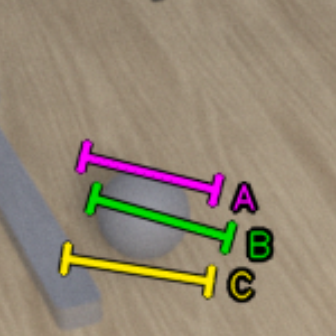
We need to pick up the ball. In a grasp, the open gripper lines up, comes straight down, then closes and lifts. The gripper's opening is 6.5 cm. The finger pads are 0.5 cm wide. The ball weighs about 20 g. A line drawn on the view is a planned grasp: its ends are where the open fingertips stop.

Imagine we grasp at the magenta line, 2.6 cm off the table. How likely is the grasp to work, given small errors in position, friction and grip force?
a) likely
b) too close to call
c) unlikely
c
